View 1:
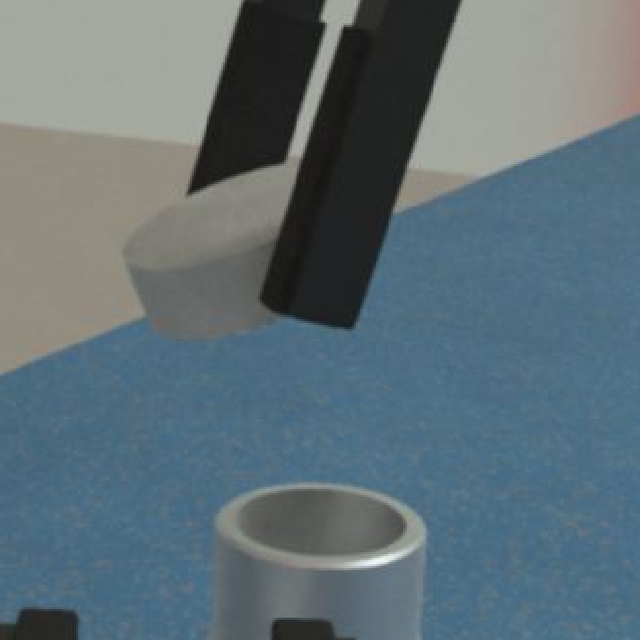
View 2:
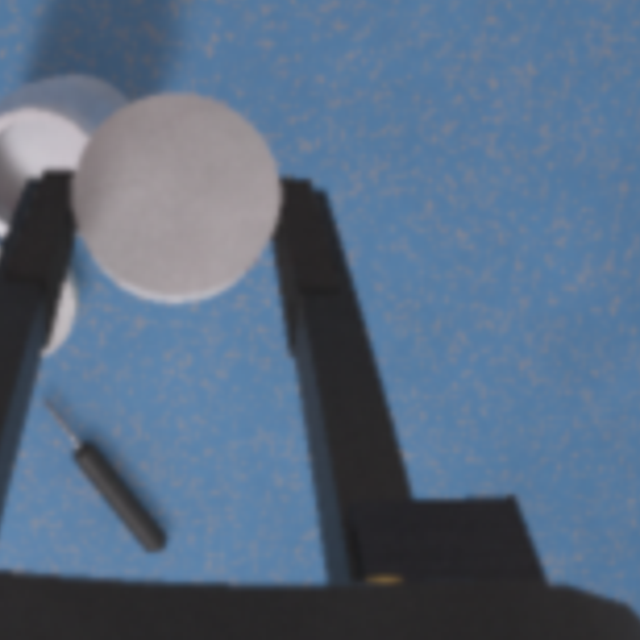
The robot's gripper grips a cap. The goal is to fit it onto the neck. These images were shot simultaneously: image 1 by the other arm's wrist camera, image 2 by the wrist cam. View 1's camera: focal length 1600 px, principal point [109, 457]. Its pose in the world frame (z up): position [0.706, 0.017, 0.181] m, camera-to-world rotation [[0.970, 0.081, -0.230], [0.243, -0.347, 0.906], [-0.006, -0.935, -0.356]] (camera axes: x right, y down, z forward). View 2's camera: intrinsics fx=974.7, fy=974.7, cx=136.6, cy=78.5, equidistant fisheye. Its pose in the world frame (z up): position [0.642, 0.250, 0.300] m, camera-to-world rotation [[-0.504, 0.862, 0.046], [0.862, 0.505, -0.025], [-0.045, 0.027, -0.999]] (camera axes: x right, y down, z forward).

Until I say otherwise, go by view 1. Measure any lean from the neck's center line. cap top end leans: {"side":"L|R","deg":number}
{"side":"L","deg":19.6}
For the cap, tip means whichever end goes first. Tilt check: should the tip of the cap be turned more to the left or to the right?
left
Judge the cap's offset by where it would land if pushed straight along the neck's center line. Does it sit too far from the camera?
Yes.
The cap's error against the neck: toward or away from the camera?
Away
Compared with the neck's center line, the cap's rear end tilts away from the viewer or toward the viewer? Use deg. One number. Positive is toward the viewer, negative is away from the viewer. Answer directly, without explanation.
7.6
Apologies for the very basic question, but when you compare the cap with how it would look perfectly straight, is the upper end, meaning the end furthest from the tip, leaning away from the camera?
No
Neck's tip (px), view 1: [320, 520]
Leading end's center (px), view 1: [257, 283]
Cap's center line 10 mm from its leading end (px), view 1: [237, 227]
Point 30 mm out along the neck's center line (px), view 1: [328, 325]
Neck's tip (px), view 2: [33, 177]
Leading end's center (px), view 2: [175, 206]
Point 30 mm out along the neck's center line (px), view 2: [10, 197]
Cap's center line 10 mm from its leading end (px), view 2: [176, 194]
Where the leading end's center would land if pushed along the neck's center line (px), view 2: [176, 185]
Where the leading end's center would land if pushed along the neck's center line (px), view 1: [253, 448]
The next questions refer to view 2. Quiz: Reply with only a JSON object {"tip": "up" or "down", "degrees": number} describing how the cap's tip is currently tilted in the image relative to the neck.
{"tip": "down", "degrees": 20.9}
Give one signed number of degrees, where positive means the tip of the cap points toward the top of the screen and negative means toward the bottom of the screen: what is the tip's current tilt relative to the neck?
-20.9
